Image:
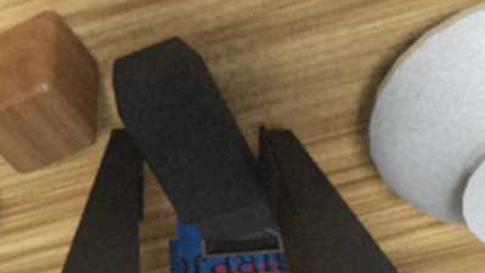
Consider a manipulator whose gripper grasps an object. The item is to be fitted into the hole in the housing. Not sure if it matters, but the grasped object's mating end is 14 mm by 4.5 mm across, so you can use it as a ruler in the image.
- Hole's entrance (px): (241, 241)
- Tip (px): (240, 229)
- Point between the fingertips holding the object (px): (200, 147)
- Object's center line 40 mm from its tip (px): (155, 76)
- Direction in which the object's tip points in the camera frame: [0.43, 0.80, 0.41]
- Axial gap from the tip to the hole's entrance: 3.8 mm
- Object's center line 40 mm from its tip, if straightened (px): (236, 77)
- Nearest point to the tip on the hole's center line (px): (241, 229)
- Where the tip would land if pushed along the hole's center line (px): (241, 242)
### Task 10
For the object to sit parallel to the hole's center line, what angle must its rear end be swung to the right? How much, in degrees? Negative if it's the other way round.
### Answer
21
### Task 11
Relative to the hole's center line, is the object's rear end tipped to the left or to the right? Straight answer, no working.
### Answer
Left
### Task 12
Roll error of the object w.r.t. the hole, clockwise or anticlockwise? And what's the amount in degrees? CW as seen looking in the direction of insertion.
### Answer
Clockwise, 2°
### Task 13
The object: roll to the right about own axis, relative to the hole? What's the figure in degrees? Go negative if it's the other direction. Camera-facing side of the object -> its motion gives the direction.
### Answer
-2
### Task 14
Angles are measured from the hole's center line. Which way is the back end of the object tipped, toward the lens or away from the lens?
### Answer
Away from the lens
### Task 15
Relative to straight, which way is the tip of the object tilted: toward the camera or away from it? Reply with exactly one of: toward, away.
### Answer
toward
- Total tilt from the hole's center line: 22°
